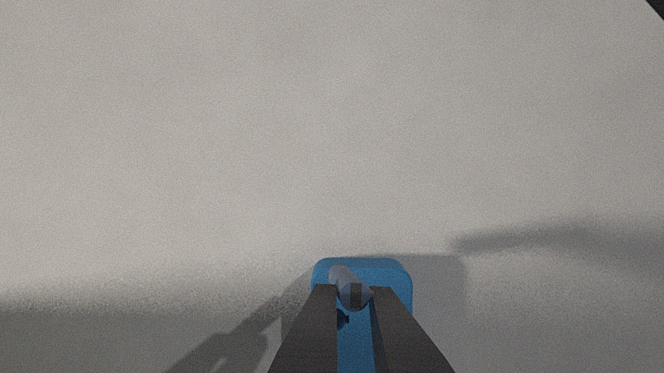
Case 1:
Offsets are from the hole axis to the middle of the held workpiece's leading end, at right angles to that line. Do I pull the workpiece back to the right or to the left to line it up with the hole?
left
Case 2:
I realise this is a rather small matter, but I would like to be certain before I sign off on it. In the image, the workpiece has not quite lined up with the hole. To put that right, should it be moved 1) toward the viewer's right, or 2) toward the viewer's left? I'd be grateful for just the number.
2
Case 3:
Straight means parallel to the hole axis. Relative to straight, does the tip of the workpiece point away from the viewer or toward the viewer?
away
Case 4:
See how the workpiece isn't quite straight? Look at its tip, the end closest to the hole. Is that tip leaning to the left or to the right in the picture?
Left
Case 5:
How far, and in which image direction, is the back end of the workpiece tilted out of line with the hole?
6° to the right
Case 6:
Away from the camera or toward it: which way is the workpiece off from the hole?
toward
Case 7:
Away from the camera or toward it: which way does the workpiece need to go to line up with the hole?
away
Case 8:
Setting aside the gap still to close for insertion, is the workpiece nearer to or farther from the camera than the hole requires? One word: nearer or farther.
nearer
